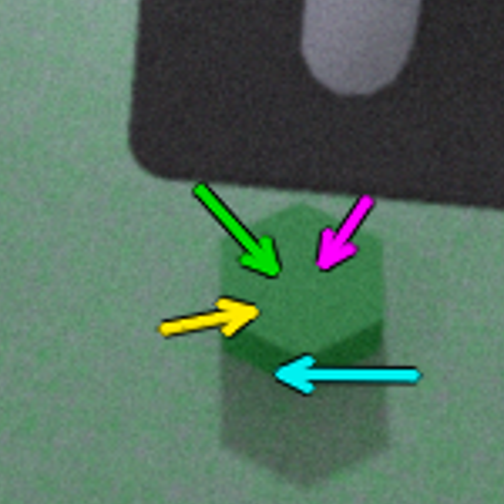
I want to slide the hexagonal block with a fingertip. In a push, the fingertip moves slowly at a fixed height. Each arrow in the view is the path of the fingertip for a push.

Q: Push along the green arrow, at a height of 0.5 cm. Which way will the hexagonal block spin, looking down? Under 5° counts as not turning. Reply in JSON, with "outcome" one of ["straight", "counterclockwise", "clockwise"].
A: {"outcome": "straight"}
